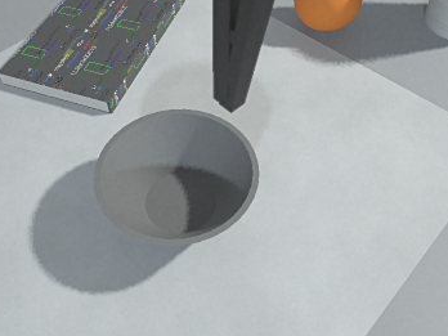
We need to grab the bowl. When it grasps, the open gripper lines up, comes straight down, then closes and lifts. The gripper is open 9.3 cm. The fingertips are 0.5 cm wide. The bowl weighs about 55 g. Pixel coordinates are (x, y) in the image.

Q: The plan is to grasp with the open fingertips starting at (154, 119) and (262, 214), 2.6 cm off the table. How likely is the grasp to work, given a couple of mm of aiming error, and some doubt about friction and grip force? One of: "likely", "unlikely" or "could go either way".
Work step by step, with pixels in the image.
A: Way in: clear.
The fingers overlap it by 1.1 cm from their tips.
Width at the pads: 8.2 cm
Once gripped, the pads press on it about 15° from head-on.
Weight: about 55 g
Center of mass: (179, 190), 2.0 cm horizontally from the middle of where it's gripped
The pads can hold that.
Answer: likely
